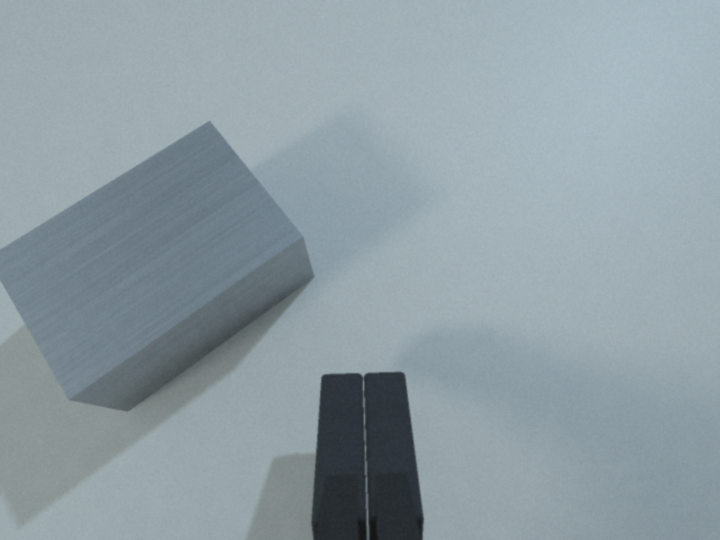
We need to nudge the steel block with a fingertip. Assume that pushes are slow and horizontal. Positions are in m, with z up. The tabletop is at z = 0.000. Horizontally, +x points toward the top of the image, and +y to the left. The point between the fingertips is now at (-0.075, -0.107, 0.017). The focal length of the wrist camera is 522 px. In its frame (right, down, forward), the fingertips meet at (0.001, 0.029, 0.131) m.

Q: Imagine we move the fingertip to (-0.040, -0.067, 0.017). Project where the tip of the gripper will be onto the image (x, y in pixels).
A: (219, 257)

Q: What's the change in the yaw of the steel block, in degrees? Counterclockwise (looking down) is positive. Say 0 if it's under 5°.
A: 15

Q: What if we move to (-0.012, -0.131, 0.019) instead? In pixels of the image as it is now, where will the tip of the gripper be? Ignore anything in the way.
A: (446, 162)
